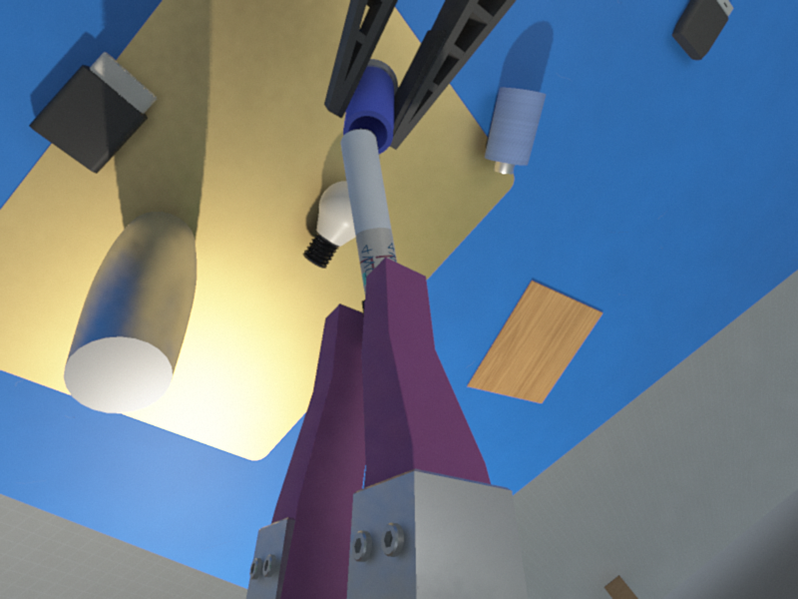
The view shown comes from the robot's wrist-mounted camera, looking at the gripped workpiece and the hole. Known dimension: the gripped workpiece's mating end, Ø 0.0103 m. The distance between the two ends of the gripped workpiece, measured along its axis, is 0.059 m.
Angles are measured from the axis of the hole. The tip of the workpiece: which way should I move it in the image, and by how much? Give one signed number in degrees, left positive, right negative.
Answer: -14.0°

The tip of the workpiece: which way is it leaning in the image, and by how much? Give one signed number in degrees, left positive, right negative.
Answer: 14.0°

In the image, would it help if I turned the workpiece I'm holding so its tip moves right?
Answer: Yes

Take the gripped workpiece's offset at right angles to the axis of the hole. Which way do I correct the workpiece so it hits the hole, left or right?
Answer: right

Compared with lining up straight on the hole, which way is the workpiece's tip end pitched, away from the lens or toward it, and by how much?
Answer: Toward the lens, 28.7°

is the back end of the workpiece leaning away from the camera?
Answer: yes
